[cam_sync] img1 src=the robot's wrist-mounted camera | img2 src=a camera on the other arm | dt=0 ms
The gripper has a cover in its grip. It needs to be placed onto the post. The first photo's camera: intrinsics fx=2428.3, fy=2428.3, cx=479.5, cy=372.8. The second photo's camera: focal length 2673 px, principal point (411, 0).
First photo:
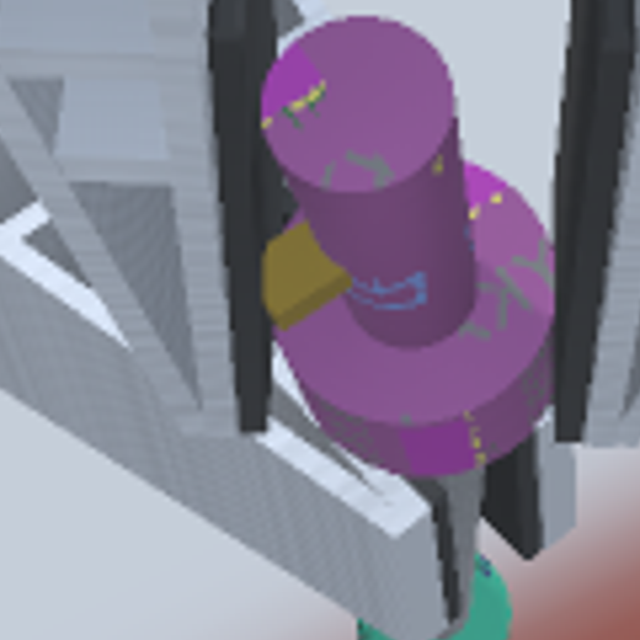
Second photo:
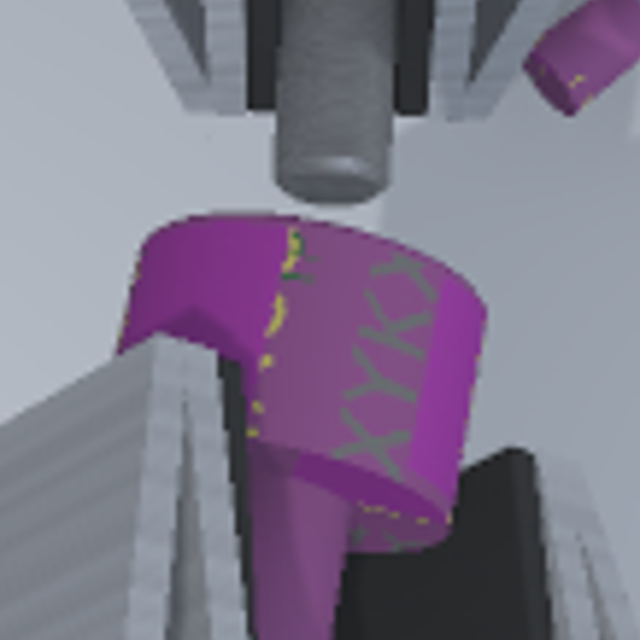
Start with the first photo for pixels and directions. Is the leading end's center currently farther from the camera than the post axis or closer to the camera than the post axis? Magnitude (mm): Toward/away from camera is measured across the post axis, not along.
0.4 mm farther
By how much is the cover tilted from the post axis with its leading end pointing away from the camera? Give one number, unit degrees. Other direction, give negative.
6
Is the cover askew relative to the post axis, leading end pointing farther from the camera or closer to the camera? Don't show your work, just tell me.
farther
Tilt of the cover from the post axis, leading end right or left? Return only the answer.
right
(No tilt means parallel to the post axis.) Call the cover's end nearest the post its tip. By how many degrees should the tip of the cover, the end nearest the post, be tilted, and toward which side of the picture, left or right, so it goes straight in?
7° to the left
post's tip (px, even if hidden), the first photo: (446, 390)
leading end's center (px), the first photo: (430, 348)
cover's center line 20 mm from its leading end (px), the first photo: (393, 222)
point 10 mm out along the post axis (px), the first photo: (450, 321)
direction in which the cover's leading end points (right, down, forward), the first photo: [0.08, 0.33, 0.94]
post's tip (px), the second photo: (330, 188)
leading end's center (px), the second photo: (314, 282)
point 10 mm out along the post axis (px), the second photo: (321, 385)
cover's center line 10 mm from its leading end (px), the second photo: (271, 482)
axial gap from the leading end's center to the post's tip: 5.2 mm
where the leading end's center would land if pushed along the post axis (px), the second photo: (319, 180)
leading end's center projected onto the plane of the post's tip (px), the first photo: (429, 384)
